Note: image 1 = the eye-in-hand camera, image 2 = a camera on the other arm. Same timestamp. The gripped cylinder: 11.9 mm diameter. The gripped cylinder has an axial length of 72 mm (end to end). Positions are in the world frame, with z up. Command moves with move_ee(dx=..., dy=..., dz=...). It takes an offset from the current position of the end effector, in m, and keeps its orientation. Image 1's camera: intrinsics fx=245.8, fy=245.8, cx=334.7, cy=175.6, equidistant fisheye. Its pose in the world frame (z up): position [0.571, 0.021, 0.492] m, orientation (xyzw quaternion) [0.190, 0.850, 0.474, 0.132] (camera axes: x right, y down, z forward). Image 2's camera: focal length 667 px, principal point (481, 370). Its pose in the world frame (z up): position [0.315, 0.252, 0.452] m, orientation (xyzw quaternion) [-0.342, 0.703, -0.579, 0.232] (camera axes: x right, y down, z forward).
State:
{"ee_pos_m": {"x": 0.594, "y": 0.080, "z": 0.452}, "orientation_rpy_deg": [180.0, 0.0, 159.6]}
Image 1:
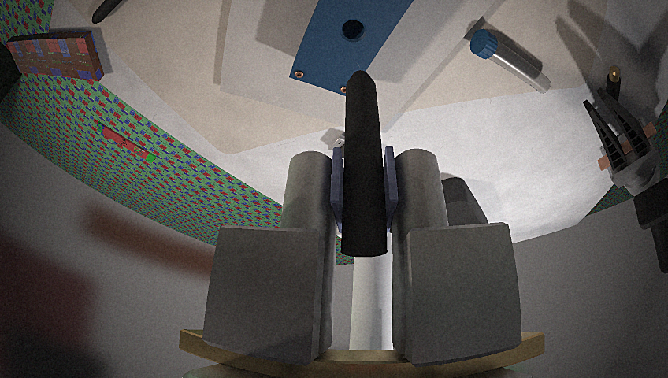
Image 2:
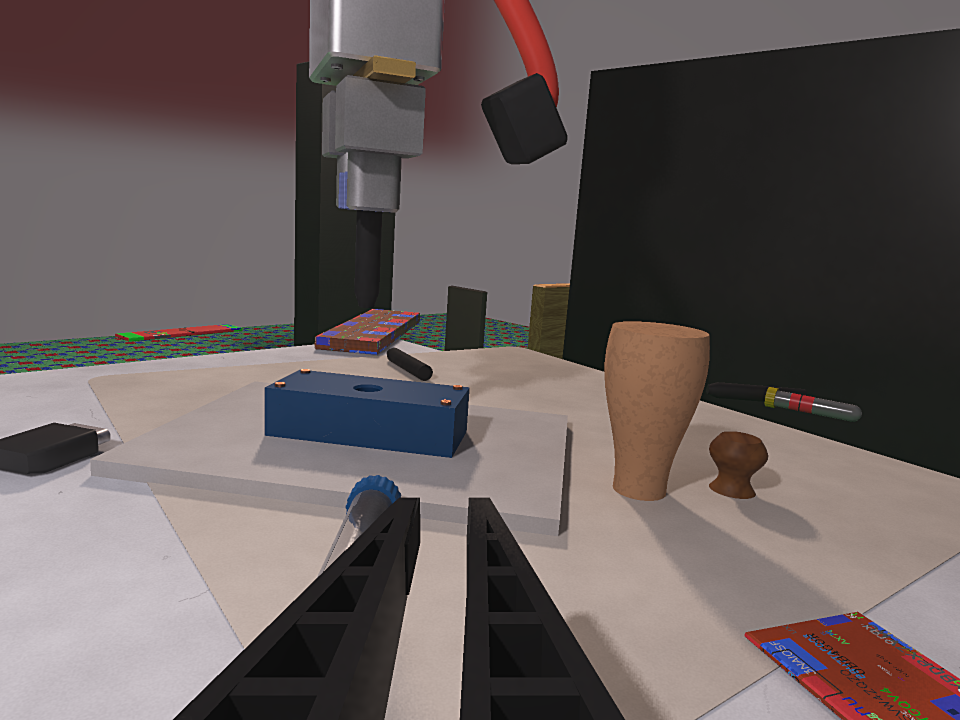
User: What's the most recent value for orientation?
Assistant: [180.0, 0.0, 159.6]

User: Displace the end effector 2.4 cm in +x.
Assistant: move_ee(dx=0.024, dy=0.000, dz=0.000)
